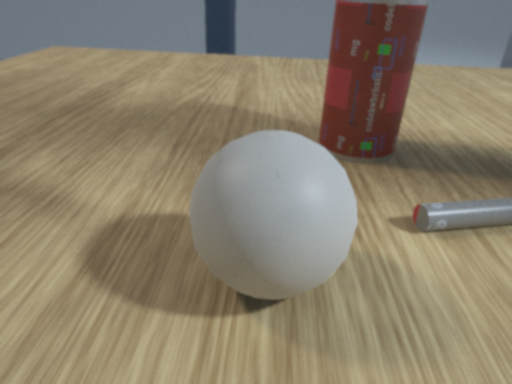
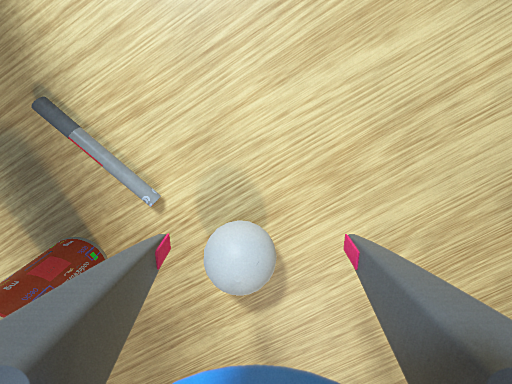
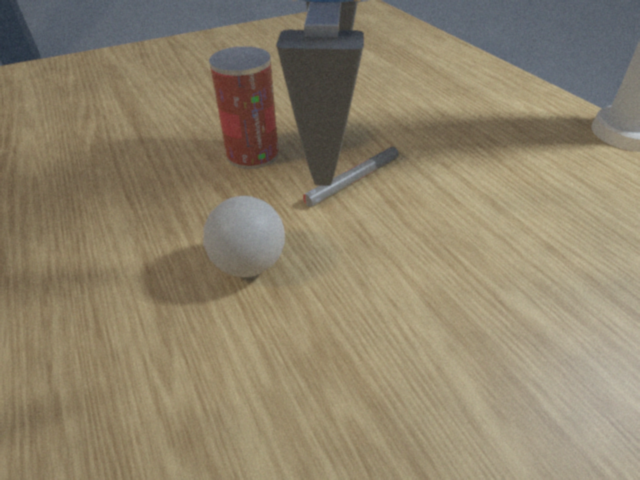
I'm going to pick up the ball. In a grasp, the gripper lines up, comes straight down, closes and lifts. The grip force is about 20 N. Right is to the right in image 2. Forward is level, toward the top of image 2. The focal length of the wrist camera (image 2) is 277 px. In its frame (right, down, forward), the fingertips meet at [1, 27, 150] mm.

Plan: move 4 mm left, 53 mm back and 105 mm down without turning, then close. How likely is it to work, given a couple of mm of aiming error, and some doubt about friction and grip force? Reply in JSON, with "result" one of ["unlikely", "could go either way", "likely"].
{"result": "unlikely"}

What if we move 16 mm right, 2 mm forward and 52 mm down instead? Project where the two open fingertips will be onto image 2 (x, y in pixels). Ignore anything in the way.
[214, 204] and [345, 204]

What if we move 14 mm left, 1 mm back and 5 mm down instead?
[148, 238] and [316, 238]
